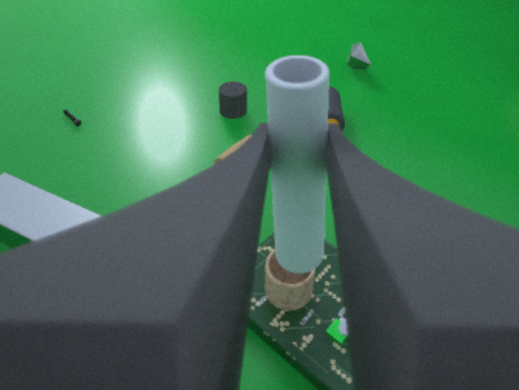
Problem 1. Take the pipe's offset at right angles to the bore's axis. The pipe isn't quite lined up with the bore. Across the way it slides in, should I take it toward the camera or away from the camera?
away
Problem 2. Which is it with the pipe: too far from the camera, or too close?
Too close to the camera, 11.7 mm.
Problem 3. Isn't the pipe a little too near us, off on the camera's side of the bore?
Yes
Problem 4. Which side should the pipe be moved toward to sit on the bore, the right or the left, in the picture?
left
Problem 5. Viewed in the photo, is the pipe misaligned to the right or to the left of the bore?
Right
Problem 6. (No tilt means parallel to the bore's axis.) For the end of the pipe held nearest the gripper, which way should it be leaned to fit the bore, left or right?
right
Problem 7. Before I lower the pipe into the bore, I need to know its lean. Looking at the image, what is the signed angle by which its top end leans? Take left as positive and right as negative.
3.8°
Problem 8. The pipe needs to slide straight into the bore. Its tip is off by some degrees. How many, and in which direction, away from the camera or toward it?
2.0 degrees, away from the camera.
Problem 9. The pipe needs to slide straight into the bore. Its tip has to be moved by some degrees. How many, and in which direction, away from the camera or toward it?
2.0 degrees, toward the camera.
